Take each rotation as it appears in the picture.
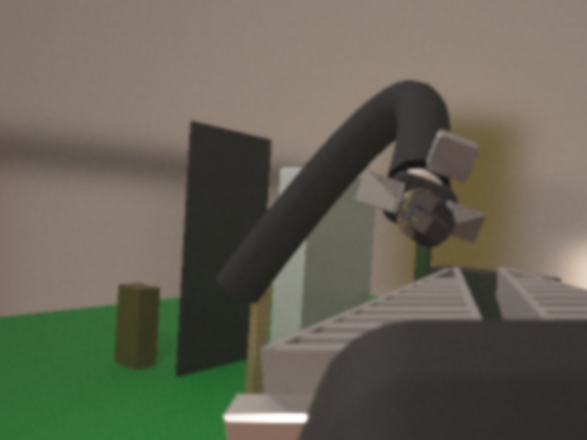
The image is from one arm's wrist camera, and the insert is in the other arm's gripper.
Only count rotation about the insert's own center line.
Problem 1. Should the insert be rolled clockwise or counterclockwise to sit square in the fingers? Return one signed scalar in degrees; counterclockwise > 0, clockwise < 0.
14

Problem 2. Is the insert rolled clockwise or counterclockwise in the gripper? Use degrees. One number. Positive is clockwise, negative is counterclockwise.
14
